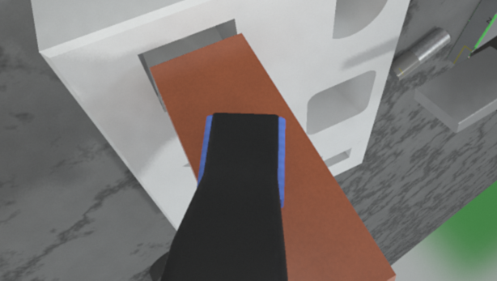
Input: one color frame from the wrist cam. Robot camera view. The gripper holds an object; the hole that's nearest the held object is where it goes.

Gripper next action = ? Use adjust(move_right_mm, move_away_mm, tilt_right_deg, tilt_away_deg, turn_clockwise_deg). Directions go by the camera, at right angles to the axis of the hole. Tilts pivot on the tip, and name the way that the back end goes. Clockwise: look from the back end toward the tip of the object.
adjust(-0.4, -1.9, -1, -3, -2)
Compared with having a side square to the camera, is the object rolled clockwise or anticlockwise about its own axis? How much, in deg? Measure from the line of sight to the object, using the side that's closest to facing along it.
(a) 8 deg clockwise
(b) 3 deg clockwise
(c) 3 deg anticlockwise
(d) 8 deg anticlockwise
a
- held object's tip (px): (202, 77)
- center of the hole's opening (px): (197, 68)
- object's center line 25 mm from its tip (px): (232, 134)
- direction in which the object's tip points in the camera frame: [-0.44, -0.73, 0.53]
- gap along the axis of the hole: 2.8 mm
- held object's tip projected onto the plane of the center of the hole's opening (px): (200, 71)
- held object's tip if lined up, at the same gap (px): (200, 74)
